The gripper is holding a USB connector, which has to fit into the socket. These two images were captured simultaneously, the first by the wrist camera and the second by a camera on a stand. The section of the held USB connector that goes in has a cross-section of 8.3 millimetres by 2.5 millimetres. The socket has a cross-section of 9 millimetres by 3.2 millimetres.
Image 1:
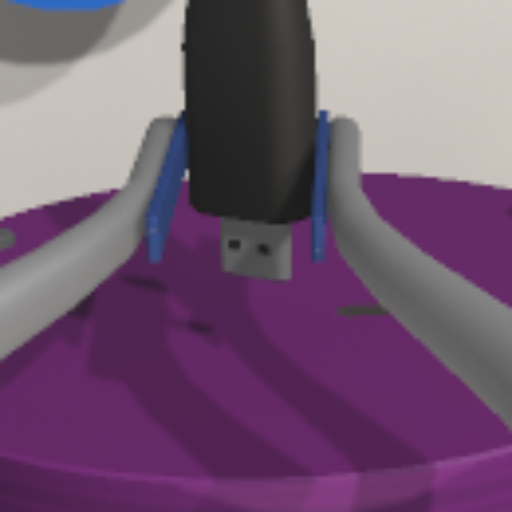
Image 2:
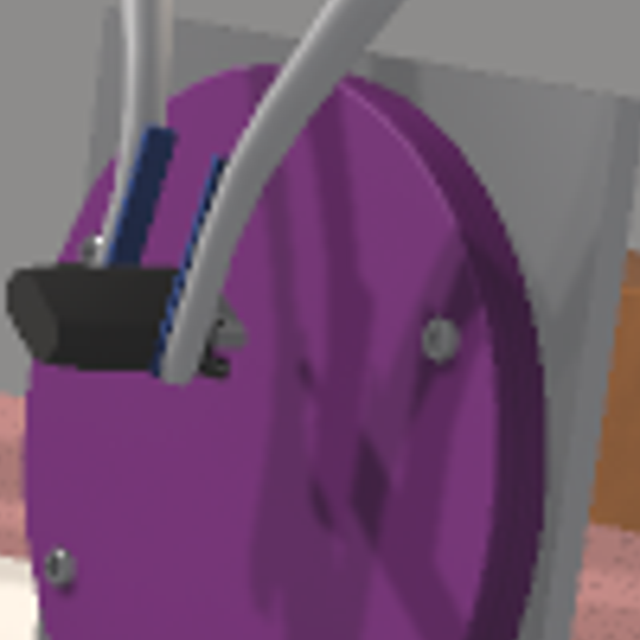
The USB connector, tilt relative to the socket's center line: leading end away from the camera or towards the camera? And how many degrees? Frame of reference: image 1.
1 degree towards

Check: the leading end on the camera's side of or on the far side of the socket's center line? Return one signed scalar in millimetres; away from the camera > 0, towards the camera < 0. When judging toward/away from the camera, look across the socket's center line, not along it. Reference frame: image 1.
-8.7

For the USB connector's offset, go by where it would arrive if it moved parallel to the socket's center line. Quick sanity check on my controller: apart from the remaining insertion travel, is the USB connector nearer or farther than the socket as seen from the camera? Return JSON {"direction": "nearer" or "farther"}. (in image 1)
{"direction": "nearer"}

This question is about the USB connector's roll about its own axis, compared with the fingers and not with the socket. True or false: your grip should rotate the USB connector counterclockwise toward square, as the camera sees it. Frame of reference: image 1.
True

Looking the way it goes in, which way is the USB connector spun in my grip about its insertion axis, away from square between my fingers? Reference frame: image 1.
Clockwise

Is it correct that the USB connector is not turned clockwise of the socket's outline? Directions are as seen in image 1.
No

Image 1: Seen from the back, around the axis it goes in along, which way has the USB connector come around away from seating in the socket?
Clockwise
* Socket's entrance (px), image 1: (375, 309)
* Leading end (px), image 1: (257, 274)
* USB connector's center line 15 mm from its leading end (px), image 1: (251, 135)
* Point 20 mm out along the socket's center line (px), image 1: (373, 136)
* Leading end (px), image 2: (232, 320)
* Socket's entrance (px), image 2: (208, 364)
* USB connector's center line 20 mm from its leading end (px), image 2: (101, 317)
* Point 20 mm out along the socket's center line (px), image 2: (80, 359)
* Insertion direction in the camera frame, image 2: [0.78, -0.06, 0.62]
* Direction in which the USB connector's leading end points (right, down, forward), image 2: [0.78, -0.08, 0.62]
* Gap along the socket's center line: 7.6 mm
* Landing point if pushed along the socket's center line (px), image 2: (280, 323)
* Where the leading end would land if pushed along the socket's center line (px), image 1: (259, 342)
